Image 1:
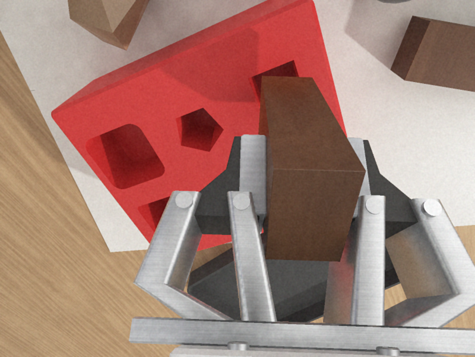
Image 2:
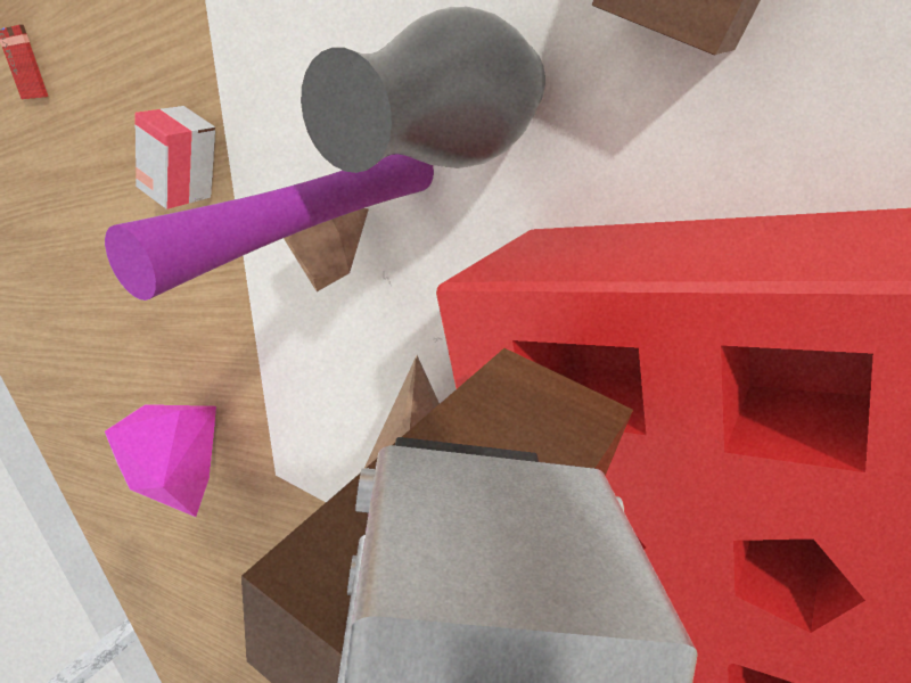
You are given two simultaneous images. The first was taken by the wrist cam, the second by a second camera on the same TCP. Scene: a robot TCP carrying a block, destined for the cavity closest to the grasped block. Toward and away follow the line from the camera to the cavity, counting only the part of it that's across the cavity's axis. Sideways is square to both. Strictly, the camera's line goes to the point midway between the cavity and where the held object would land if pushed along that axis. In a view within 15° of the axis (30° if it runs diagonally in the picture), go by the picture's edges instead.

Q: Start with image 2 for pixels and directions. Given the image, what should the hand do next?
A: Twist the block 23.5° anticlockwise, as seen from its rear end. Then push it straight in.
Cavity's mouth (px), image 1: (281, 99)
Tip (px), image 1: (283, 110)
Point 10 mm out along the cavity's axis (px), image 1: (283, 107)
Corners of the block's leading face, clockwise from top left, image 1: (261, 75), (312, 77), (302, 141), (257, 140)
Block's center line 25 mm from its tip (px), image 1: (289, 136)
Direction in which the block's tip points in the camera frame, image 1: [0.03, -0.56, 0.83]
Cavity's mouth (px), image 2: (577, 386)
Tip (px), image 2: (553, 414)
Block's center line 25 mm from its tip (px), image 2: (498, 481)
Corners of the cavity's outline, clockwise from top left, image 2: (512, 340), (638, 347), (646, 435), (525, 418)
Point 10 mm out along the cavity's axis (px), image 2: (559, 407)
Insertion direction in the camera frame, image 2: [0.53, -0.40, 0.74]
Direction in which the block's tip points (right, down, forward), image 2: [0.53, -0.40, 0.74]
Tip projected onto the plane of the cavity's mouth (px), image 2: (577, 386)
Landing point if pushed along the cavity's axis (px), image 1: (280, 100)
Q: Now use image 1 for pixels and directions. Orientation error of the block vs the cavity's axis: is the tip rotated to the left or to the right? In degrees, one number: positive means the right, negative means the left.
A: 0.0
